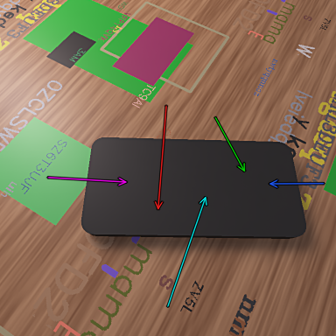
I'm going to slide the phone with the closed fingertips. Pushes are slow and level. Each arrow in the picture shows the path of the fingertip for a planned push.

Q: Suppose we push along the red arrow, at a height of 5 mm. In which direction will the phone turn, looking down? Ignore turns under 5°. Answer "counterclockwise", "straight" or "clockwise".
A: counterclockwise
